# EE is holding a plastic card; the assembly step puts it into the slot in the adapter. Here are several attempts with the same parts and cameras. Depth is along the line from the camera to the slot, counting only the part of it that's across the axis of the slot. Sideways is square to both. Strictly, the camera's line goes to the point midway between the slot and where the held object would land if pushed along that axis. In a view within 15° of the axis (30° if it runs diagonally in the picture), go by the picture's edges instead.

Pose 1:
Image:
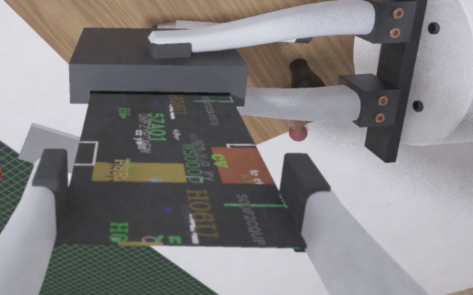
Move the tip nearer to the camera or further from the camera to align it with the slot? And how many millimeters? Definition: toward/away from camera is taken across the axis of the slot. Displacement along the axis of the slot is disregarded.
0.0 mm
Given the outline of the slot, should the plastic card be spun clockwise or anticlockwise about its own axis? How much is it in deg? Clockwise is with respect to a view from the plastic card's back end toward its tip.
0°
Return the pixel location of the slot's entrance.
(160, 93)
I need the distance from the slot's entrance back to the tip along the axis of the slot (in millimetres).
2.1

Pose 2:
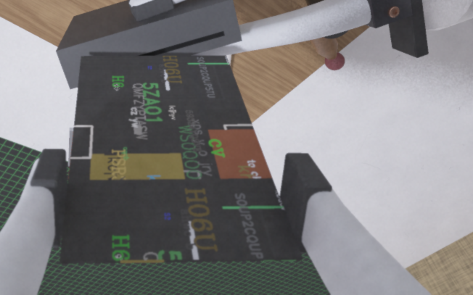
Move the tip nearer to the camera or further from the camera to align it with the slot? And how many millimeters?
0.3 mm further
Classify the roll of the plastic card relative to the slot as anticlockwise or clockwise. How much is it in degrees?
18° clockwise
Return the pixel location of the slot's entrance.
(153, 53)
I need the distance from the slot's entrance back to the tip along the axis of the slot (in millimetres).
4.6

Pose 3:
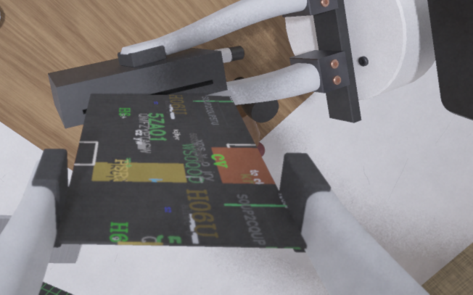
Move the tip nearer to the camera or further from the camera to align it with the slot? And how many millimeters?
1.4 mm nearer
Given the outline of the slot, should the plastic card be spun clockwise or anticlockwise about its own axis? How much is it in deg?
10° anticlockwise
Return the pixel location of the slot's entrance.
(149, 96)
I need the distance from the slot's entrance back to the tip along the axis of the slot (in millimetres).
7.3

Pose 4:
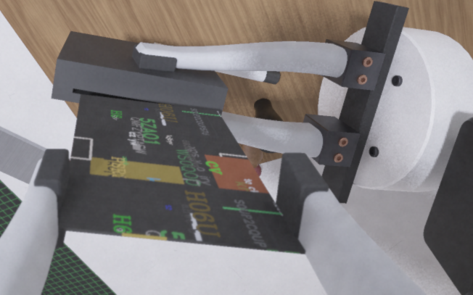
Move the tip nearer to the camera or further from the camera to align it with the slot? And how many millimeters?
0.8 mm further
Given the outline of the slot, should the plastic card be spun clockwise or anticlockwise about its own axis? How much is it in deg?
2° clockwise
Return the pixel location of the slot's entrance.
(140, 102)
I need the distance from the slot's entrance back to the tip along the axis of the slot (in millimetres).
5.6

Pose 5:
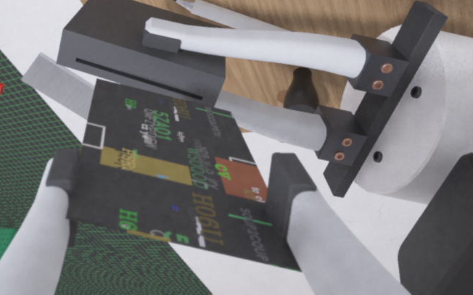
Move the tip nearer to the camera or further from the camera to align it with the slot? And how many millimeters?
3.1 mm further
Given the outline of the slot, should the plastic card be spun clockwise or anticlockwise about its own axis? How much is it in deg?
0°
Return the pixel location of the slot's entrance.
(138, 78)
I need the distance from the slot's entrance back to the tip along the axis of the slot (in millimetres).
13.2
